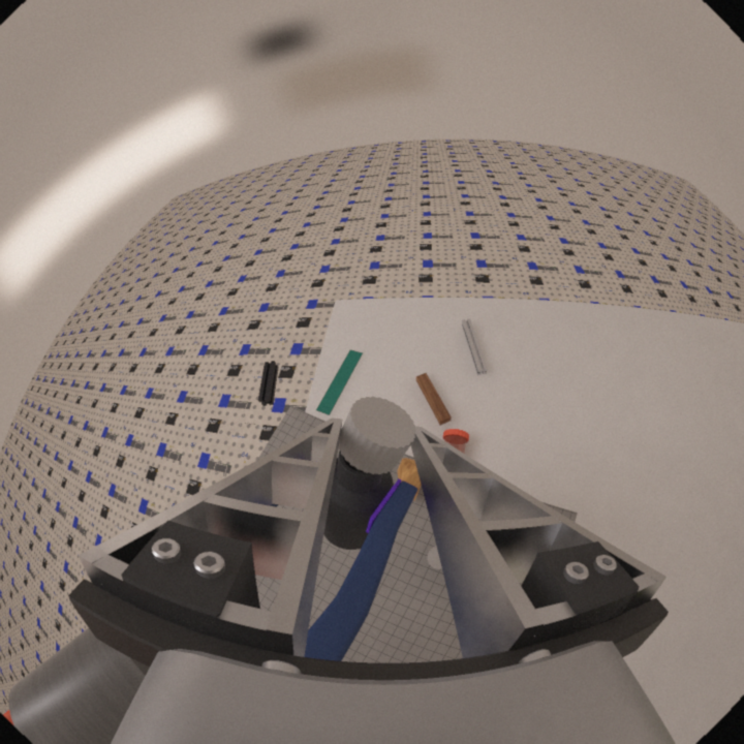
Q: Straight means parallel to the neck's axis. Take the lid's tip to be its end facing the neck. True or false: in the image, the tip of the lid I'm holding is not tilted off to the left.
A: False
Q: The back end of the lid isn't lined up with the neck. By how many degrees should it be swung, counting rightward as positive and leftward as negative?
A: -12.7°
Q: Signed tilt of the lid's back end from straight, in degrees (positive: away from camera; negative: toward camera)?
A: +2.4°
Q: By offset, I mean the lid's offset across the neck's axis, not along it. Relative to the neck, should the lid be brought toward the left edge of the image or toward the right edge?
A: It should be brought toward the left edge.
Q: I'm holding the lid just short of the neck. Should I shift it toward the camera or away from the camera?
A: I should shift it away from the camera.
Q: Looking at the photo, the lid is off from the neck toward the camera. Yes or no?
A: Yes
